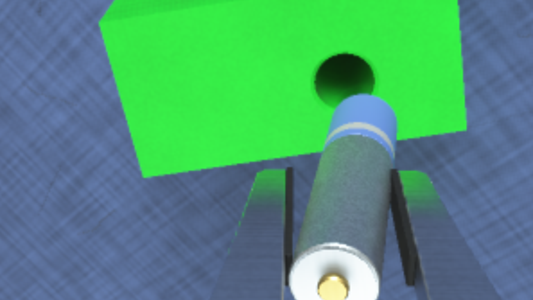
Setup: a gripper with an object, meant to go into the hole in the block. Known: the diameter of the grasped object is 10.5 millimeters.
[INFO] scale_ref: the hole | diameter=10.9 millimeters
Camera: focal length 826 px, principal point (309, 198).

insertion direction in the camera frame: [-0.01, -0.49, 0.87]
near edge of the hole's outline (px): (340, 55)
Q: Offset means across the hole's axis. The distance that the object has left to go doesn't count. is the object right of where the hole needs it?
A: yes
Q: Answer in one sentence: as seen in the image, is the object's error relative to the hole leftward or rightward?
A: Its error is rightward.
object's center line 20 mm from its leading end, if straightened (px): (375, 184)
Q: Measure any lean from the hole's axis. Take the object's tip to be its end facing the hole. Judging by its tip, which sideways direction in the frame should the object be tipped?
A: Left
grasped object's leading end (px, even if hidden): (364, 124)
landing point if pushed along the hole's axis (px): (356, 79)
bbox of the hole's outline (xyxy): [314, 54, 375, 111]
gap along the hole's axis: 19.7 mm
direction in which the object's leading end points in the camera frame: [0.14, -0.49, 0.86]
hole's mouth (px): (344, 83)
